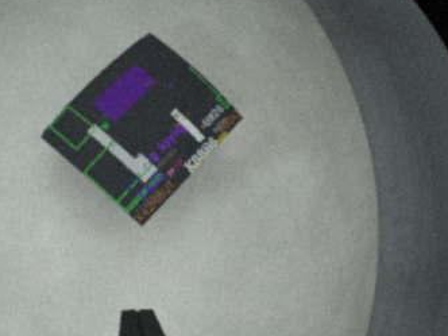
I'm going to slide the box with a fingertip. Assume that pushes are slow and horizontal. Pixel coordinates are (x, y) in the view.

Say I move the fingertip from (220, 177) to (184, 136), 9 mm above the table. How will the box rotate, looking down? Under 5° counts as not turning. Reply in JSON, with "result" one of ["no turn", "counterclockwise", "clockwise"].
{"result": "counterclockwise"}
